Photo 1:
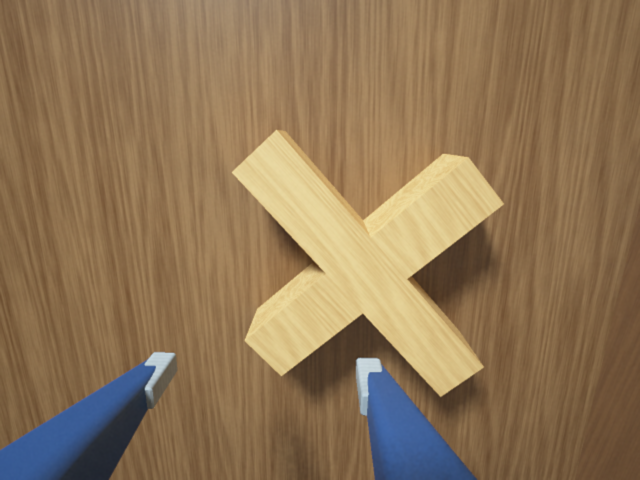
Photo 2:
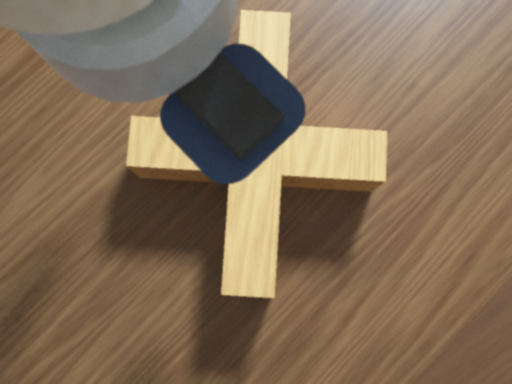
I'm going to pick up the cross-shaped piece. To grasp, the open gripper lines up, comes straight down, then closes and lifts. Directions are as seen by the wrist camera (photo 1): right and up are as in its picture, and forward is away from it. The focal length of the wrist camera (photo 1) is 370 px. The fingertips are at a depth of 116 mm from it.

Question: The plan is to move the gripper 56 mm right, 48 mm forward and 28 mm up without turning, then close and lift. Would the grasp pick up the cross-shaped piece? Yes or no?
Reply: No

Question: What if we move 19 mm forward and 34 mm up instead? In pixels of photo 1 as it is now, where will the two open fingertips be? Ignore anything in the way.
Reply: (198, 253) and (351, 256)

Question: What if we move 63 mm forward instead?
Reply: (227, 318) and (343, 322)

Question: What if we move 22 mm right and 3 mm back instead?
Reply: (244, 365) and (427, 370)

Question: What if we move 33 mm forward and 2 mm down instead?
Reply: (209, 339) and (348, 343)

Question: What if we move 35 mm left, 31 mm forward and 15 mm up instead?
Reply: (120, 299) and (260, 303)

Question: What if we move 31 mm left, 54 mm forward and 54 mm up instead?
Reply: (153, 204) and (275, 207)
